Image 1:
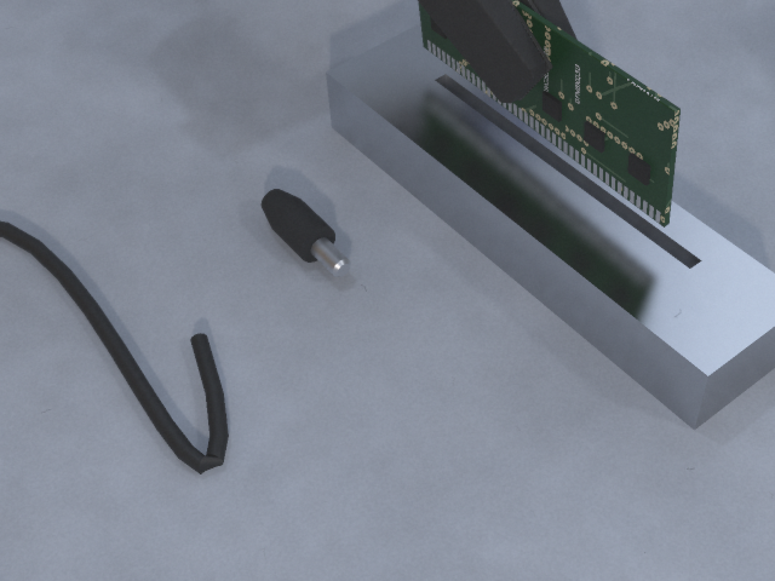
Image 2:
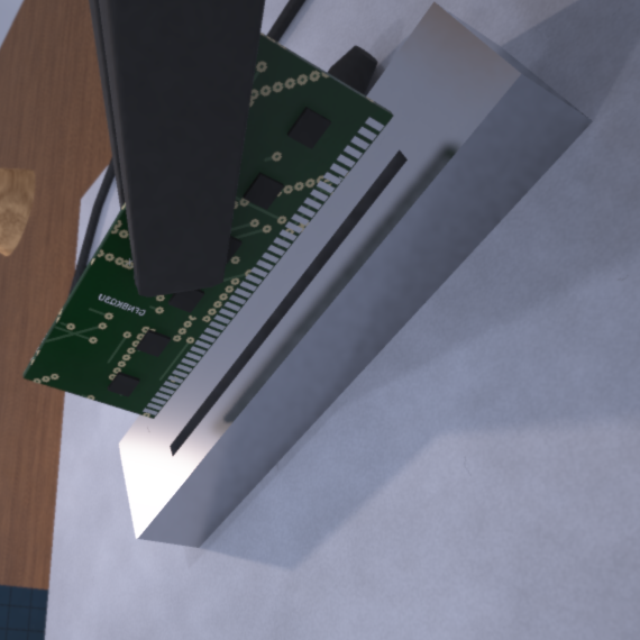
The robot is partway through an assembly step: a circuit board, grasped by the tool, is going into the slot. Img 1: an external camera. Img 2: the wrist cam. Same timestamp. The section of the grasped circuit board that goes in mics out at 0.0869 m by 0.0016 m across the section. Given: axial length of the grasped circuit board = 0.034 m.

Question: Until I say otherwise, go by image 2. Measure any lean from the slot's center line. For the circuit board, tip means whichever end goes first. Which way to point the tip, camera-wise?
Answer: Away from the camera.

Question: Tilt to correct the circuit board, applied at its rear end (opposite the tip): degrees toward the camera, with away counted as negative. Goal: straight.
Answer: 3°

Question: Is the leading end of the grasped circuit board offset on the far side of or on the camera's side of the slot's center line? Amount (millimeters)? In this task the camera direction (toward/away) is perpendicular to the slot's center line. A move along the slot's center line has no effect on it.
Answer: 1.7 mm to the camera's side

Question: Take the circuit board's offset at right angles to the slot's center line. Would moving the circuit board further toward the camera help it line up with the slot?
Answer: No

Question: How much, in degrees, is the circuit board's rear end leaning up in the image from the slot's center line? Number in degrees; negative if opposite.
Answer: 3

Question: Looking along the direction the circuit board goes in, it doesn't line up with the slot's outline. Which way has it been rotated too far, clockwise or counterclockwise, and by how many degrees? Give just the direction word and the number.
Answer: clockwise 2

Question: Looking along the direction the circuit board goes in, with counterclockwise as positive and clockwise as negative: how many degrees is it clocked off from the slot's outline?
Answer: -2°

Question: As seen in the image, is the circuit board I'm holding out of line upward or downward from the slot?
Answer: upward

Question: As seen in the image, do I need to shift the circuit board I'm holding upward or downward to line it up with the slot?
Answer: downward
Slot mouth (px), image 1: (557, 163)
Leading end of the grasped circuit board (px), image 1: (535, 128)
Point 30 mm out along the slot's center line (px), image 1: (565, 63)
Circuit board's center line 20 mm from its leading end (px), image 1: (534, 63)
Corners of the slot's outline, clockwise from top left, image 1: (434, 80), (445, 73), (701, 260), (690, 269)
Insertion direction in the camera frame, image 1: [0.05, 0.66, 0.75]
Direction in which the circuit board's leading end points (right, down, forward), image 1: [0.11, 0.64, 0.76]
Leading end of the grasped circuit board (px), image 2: (254, 289)
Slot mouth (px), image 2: (269, 325)
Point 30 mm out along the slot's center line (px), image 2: (151, 286)
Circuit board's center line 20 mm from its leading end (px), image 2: (173, 255)
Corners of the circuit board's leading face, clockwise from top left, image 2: (383, 121), (386, 125), (158, 413), (157, 409)
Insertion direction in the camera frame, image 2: [0.85, 0.23, 0.47]
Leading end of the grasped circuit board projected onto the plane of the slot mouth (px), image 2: (283, 299)
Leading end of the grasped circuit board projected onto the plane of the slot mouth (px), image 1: (534, 153)
